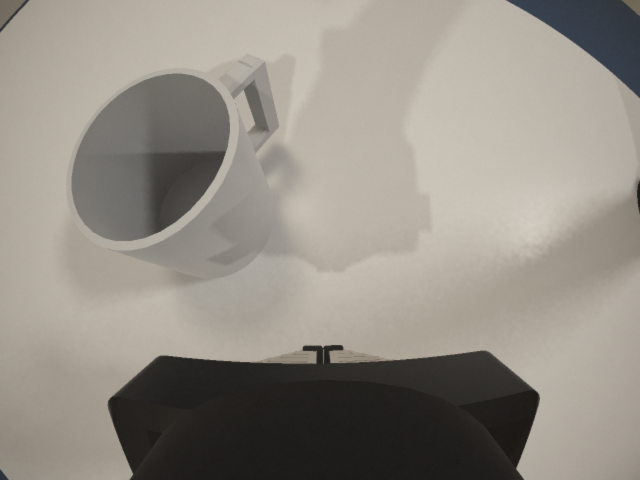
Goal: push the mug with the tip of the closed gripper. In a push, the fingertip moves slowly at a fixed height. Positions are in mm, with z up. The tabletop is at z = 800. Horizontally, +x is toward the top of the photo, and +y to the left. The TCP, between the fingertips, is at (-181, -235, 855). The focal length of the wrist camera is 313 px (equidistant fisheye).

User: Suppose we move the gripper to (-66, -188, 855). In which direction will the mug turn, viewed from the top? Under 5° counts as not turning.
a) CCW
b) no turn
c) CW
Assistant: a

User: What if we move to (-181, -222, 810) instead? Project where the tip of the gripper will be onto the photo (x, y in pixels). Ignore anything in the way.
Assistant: (301, 346)

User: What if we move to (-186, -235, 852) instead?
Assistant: (323, 368)

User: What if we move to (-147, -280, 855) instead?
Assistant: (423, 279)

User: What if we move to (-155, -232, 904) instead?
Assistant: (314, 293)
